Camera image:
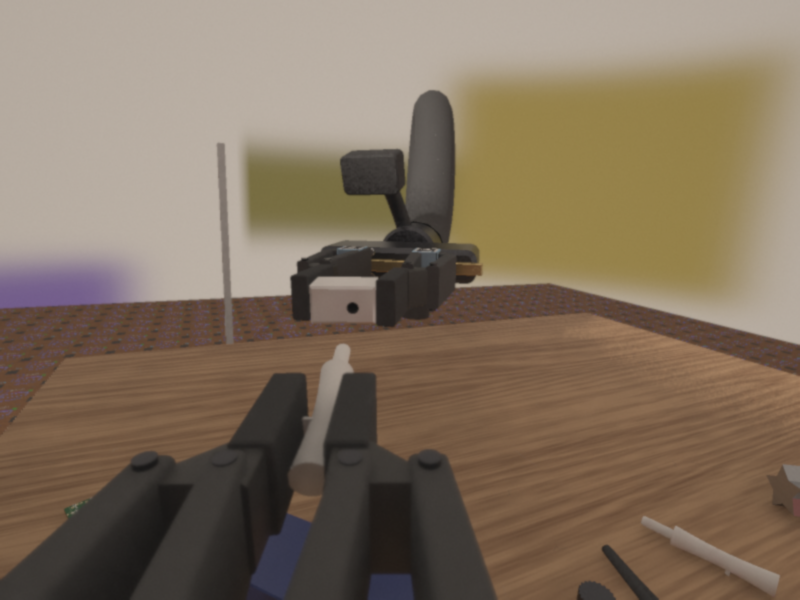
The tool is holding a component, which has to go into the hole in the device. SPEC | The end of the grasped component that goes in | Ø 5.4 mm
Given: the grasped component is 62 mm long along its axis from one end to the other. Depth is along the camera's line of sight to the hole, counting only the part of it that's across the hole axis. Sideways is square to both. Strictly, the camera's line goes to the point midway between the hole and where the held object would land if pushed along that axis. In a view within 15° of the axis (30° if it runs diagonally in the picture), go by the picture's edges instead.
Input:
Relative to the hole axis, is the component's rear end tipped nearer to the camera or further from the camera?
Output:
further
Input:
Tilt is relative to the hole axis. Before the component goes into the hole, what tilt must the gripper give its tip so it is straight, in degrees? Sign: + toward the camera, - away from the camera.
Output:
-8°
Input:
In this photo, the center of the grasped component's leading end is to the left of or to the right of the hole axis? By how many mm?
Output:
right, 3 mm
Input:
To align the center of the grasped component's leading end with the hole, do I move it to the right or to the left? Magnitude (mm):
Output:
left, 3 mm
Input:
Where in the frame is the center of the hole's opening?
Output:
[352, 308]
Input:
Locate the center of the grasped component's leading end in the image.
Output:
[343, 348]
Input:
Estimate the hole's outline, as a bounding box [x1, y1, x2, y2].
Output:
[346, 302, 358, 314]
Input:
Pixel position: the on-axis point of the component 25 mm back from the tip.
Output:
[333, 388]
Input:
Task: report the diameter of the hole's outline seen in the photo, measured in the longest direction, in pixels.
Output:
13 px
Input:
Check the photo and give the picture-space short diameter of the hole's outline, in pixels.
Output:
12 px
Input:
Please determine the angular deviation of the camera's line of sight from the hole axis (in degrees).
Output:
17 degrees
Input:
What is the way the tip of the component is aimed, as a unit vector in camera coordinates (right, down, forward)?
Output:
[0.01, -0.40, 0.92]
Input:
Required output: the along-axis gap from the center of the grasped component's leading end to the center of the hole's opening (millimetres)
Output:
53 mm
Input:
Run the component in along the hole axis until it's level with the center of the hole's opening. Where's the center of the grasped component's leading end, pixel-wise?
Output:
[358, 309]
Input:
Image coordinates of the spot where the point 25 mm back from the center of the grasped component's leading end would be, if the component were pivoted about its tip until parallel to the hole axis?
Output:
[332, 377]
